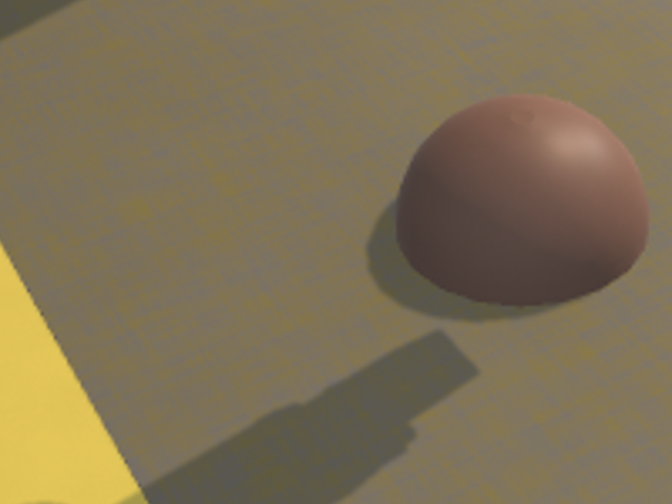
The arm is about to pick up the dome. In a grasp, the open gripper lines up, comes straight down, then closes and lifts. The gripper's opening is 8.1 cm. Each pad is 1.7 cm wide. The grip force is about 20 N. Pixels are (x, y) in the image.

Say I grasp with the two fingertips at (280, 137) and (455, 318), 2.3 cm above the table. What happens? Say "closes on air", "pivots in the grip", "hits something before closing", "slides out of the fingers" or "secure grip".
closes on air
